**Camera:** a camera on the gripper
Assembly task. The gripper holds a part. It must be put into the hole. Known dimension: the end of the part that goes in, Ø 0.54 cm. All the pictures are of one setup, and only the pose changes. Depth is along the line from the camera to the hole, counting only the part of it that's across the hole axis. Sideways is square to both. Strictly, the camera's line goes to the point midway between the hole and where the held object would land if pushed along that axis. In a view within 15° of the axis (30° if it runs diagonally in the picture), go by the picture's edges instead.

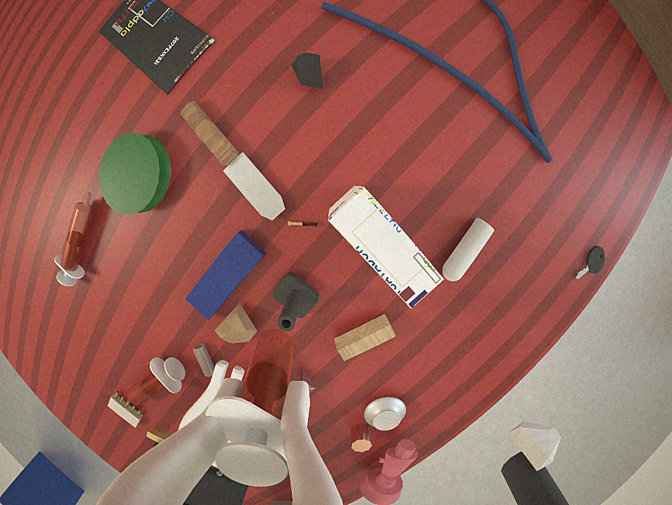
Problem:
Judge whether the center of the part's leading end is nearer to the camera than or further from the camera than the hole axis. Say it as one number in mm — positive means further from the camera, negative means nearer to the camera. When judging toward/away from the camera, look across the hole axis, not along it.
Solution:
2
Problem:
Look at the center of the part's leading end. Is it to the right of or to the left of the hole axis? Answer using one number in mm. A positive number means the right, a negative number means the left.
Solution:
-3
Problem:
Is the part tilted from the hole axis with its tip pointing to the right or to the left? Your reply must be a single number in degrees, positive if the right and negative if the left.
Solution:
-3
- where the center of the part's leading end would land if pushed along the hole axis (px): (280, 325)

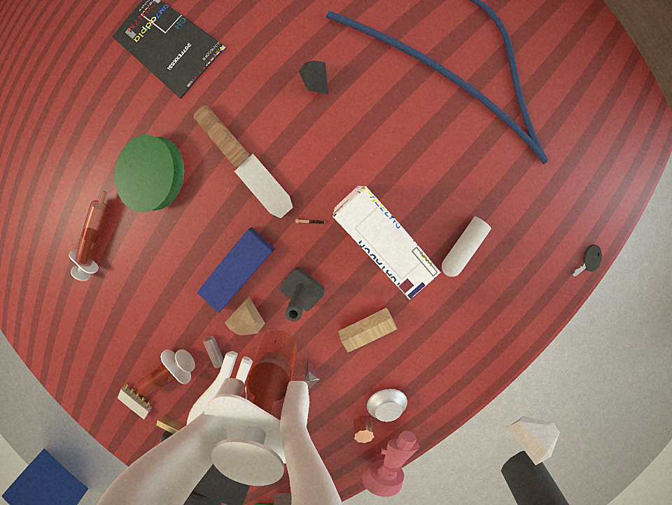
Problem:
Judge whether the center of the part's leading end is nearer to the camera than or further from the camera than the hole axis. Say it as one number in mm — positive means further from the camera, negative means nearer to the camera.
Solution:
4
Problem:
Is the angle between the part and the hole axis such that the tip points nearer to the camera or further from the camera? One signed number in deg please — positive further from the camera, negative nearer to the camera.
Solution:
1
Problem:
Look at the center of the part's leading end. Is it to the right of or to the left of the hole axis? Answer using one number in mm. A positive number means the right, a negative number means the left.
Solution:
-2
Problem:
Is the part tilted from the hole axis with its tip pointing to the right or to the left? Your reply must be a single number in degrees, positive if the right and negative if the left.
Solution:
-2
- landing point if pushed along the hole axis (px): (288, 318)

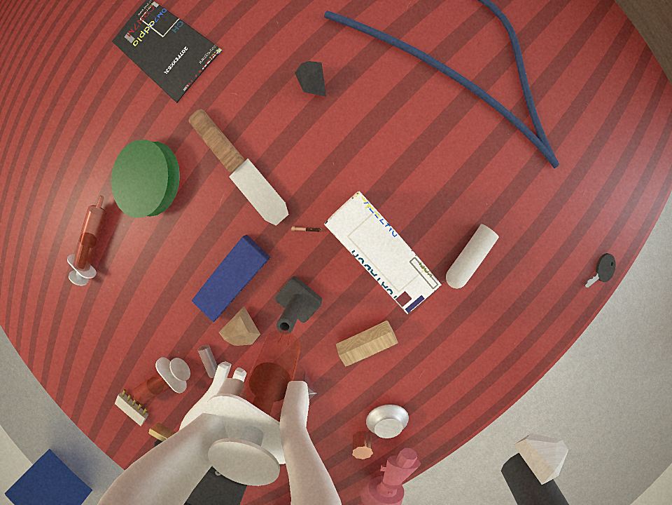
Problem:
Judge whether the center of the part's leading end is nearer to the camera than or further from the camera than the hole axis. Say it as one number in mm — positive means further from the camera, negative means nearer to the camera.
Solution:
-2
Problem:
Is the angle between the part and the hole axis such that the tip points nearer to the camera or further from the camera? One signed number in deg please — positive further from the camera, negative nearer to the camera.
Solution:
0
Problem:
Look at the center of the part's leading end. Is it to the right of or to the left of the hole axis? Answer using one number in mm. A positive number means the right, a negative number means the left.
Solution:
3
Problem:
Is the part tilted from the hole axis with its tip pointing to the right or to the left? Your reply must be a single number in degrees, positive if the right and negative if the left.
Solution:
-3
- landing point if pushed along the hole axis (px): (289, 326)

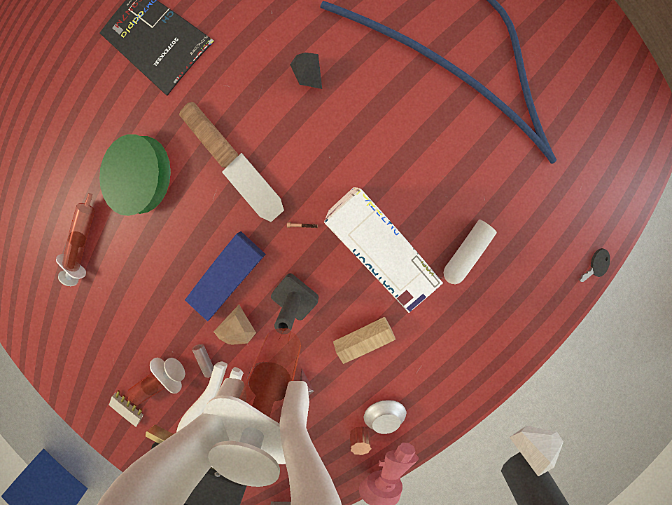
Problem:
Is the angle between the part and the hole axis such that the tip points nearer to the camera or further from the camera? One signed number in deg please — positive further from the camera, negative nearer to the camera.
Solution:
-1
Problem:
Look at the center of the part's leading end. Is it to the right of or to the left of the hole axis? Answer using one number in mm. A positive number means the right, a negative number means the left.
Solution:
3
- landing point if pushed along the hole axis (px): (288, 327)

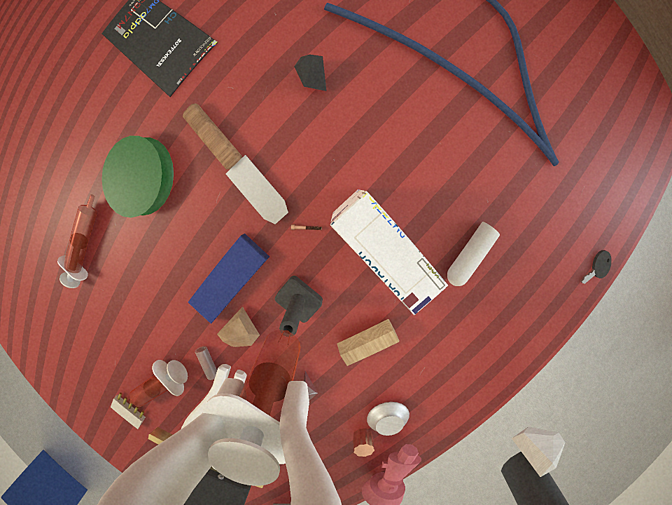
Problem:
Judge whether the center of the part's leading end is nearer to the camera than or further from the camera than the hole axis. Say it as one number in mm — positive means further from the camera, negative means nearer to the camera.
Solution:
0
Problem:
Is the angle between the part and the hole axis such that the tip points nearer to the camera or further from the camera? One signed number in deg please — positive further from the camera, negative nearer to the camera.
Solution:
0
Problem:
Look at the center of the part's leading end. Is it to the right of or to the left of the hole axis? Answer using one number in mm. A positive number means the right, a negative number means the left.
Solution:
0
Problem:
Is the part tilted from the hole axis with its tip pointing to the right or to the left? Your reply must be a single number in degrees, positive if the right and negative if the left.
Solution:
0
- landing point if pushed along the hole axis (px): (288, 329)

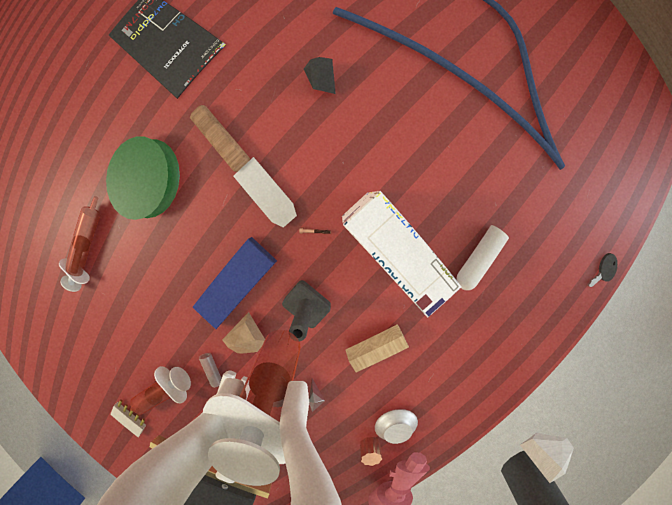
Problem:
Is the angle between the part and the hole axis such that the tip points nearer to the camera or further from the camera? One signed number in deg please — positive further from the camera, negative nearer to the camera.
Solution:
-2
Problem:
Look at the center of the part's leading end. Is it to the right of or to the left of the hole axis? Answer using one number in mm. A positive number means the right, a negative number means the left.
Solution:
-6
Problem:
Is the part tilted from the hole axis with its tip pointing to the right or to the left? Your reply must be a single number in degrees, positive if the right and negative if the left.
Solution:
-1
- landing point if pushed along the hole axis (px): (286, 333)

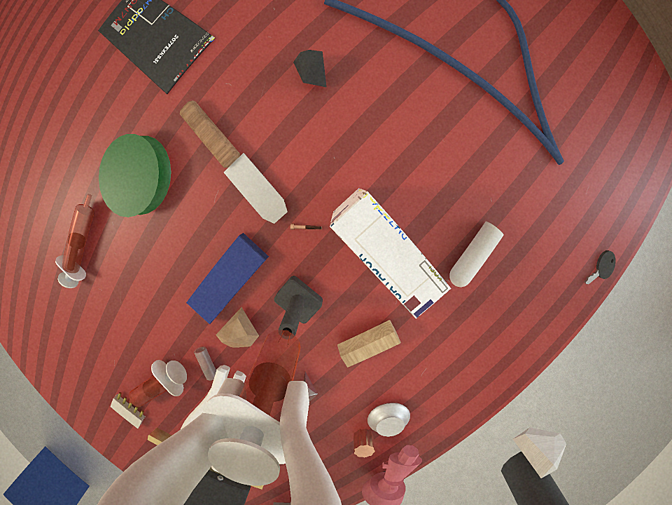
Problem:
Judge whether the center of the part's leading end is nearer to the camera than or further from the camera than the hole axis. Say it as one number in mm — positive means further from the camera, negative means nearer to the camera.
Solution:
0
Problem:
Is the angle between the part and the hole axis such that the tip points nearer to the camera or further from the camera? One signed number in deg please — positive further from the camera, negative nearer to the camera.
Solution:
1
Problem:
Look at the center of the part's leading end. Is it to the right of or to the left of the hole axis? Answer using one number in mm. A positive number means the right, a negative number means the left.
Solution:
0
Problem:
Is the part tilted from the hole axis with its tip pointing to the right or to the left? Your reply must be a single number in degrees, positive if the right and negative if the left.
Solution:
0
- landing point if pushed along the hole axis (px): (287, 332)

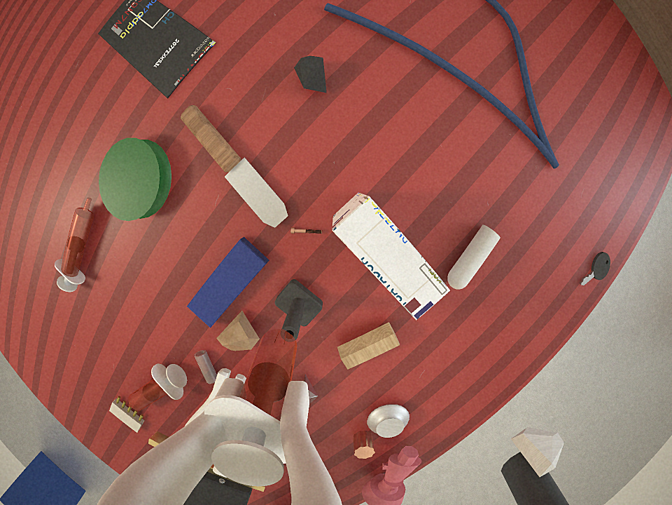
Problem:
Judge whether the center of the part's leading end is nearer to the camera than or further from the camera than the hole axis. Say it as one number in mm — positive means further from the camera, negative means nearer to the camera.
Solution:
-2
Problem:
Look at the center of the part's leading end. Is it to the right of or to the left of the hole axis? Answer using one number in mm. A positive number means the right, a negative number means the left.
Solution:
-4
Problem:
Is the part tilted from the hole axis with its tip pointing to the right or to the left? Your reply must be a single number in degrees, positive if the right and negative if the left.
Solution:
-2
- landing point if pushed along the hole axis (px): (283, 330)
